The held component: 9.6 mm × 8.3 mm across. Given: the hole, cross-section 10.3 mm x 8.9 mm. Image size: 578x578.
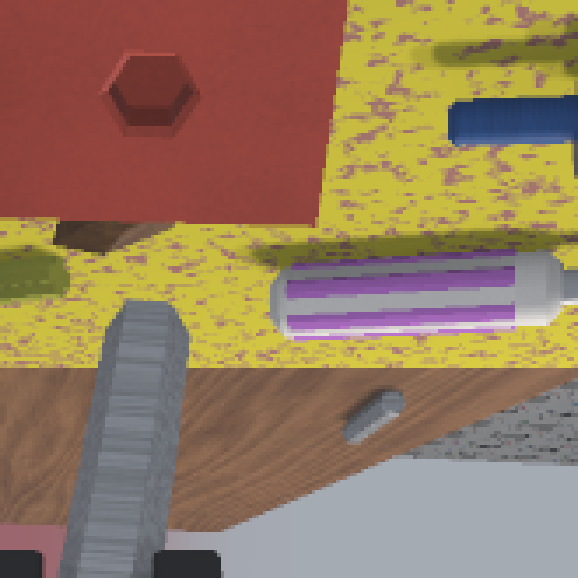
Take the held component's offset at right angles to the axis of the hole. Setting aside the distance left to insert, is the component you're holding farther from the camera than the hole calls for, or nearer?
Farther
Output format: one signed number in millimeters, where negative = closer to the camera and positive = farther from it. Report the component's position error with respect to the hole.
12
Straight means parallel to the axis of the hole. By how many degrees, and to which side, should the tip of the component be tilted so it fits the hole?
5° to the left
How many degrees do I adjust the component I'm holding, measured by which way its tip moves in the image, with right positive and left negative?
-5°
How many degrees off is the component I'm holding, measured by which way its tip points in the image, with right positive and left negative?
5°
